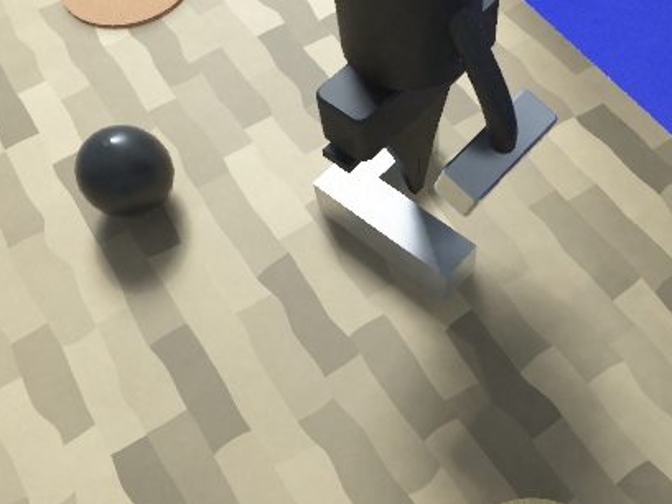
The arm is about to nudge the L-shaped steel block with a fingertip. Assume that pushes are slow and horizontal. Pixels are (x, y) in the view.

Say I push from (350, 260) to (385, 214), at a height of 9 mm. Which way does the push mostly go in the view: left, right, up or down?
up

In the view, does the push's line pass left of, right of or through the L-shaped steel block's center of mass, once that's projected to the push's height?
Through it

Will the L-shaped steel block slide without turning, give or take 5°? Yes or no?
Yes
